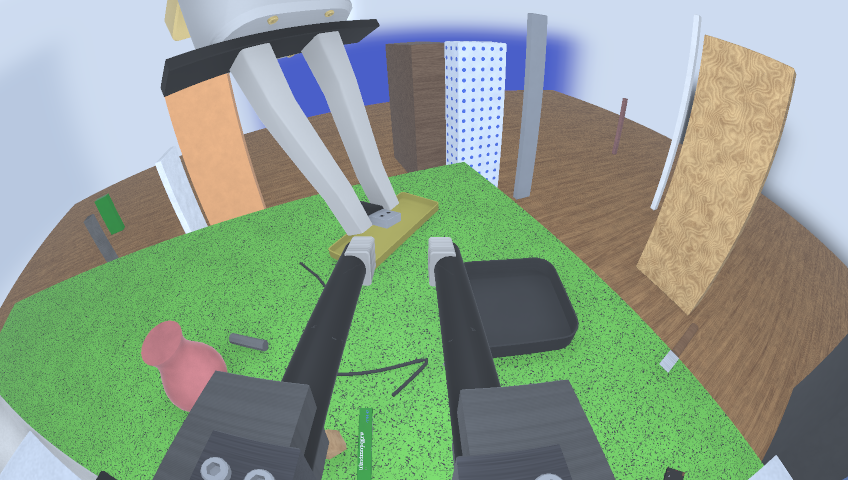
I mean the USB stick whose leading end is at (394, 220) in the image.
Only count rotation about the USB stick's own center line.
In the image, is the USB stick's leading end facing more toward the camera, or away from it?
Toward
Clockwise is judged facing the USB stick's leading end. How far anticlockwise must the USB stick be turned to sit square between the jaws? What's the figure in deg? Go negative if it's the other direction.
11
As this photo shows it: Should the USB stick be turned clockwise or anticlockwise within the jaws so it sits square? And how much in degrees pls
Anticlockwise, 11°
